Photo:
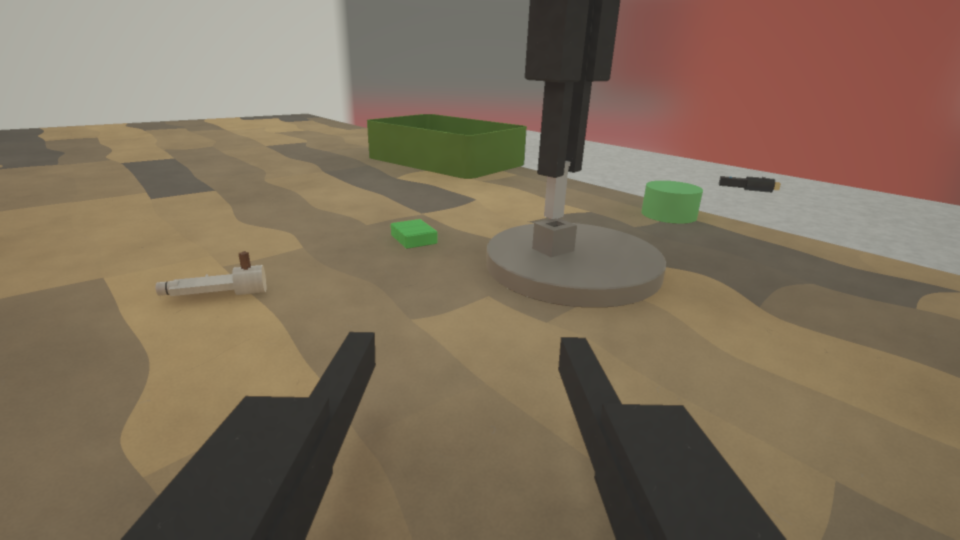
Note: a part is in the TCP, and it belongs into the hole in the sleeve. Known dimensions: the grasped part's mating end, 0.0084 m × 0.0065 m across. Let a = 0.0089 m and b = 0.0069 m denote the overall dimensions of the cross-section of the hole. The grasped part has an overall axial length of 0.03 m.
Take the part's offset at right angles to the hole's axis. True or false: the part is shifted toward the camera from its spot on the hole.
False
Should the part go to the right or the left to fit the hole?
It should go to the right.
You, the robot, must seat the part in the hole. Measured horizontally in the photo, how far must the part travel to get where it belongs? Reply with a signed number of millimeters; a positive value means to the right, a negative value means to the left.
+1 mm
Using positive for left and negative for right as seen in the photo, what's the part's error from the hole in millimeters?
+1 mm
